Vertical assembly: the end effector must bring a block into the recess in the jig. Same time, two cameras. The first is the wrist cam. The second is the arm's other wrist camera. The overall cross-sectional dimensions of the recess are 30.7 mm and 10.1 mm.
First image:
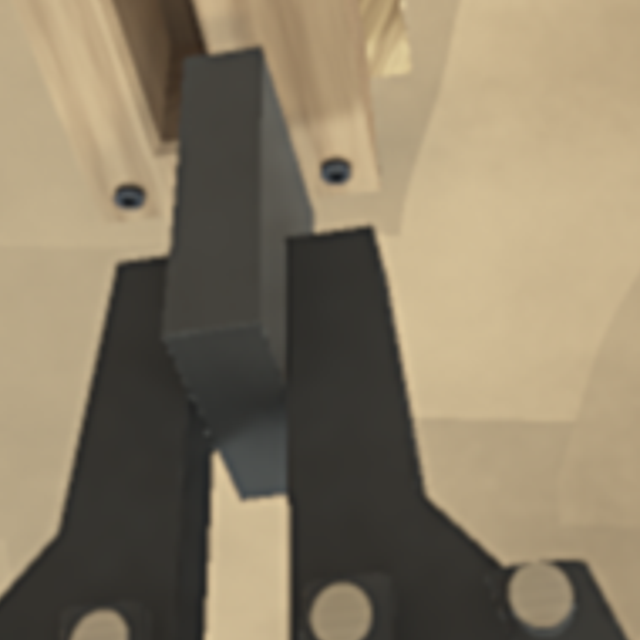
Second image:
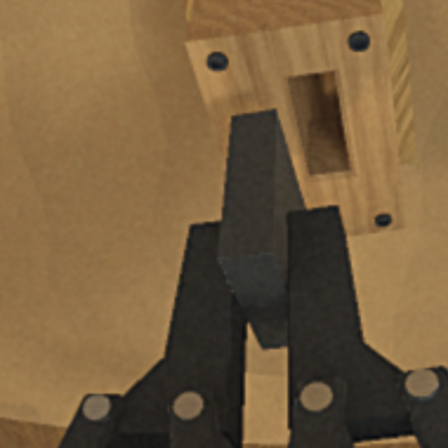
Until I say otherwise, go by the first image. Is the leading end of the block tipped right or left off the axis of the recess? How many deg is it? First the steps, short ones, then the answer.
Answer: Leading end at (253, 138)
30 mm back along its center line: (250, 366)
If it were straight, that would be at (248, 363)
The difference has a component of 2.0 px right
At about 10.04 px/mm, that's 2.0 / 10.04 = 0.2 mm
Its tail end leans asin(0.2 / 30) = 0° that way
So: 0°

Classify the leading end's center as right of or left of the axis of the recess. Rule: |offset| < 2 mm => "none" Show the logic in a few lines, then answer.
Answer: Leading end at (253, 138), recess at (169, 63)
Gap along the axis ≈ 11.7 mm
Pushed straight in, it lands at (254, 70)
Its miss has a component of 85.2 px right
Scale that way ≈ 7.79 px/mm
Offset = 85.2 / 7.79 = 10.9 mm
So: right

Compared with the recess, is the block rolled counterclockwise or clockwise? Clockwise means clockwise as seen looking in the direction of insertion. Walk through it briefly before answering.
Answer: Across its leading end, its midline runs from (216, 144) to (289, 132)
Matched to the recess, that would run from (216, 143) to (290, 133)
So it's rolled about 2° counterclockwise
So: counterclockwise

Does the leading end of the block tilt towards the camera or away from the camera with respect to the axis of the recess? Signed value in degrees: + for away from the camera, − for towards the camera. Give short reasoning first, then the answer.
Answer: If it were straight, the block would be seen about 47° from end-on
It's seen about 48° from end-on
Its tail end leans 48 - 47 = 1° away from the camera, so its leading end points towards the camera
So: -1
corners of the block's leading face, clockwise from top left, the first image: (184, 56), (262, 43), (314, 211), (245, 221)
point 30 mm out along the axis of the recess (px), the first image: (148, 257)
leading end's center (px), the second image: (271, 164)
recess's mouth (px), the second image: (321, 130)
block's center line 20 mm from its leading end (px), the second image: (268, 238)
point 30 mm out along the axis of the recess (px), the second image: (326, 237)
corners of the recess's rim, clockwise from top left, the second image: (286, 80), (334, 74), (351, 173), (309, 179)
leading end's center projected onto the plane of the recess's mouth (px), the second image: (271, 126)

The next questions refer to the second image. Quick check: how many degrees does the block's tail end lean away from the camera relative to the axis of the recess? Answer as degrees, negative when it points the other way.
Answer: -1
